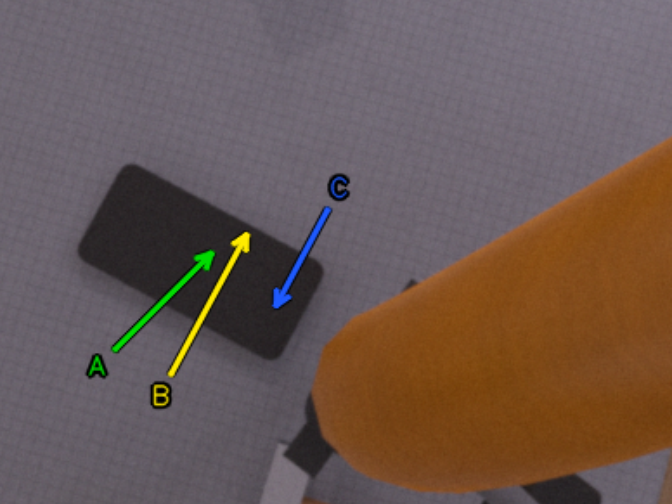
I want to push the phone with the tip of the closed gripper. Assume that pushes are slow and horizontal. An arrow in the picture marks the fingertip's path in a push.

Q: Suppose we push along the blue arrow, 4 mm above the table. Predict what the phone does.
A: It slides, and turns clockwise by about 25° (seen from above).
